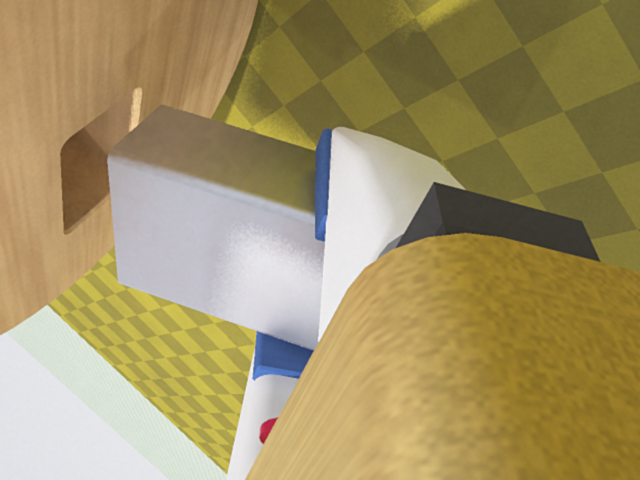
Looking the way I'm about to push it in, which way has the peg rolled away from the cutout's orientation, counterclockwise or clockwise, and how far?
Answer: Clockwise, 12.3°.
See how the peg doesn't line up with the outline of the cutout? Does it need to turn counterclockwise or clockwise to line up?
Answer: counterclockwise
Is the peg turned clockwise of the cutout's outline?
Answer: Yes.
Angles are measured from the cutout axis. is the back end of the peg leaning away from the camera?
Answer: no
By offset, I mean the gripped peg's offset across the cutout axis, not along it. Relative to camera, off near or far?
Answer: Near
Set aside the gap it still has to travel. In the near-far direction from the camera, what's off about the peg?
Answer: It's too near the camera.
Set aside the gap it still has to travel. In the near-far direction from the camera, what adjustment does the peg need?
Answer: Move it farther from the camera.
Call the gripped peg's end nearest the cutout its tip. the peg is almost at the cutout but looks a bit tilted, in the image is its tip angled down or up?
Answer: its tip is angled down.
